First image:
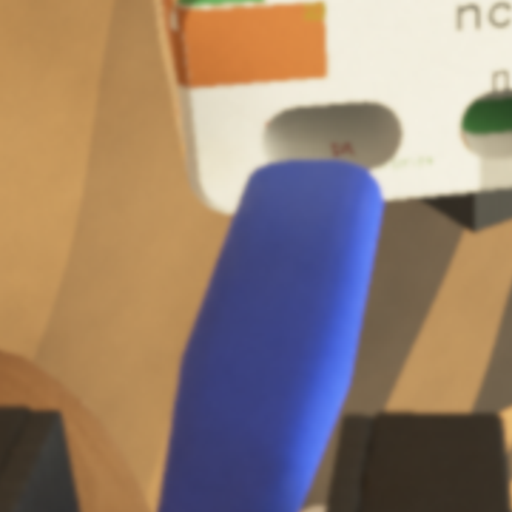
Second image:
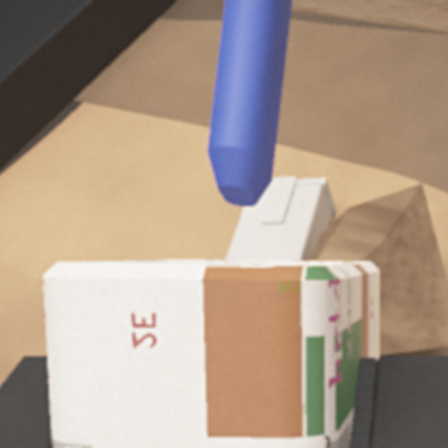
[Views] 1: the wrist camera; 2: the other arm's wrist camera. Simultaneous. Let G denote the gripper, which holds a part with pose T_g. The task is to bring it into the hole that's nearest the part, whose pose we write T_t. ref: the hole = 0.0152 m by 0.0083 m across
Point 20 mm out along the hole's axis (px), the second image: (230, 97)
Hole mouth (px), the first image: (333, 139)
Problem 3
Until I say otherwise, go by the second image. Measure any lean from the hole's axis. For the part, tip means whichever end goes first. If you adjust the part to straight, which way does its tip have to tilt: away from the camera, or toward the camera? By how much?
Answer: Away from the camera, 14 degrees
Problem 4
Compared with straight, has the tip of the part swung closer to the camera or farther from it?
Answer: closer
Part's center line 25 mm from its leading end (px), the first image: (286, 296)
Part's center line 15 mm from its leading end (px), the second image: (250, 85)
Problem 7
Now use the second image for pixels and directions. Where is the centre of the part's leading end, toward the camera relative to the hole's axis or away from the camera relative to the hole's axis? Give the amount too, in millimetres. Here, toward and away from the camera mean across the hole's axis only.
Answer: Away, 2.8 mm
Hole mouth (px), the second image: (233, 260)
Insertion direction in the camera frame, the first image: [-0.26, -0.63, 0.73]
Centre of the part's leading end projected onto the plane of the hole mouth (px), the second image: (238, 260)
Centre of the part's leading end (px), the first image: (318, 178)
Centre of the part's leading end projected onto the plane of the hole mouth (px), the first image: (306, 141)
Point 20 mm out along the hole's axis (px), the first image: (367, 234)
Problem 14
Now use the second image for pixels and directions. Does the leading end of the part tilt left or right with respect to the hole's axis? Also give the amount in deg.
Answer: Left, 8°
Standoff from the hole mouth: 8.2 mm
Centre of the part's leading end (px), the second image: (237, 196)
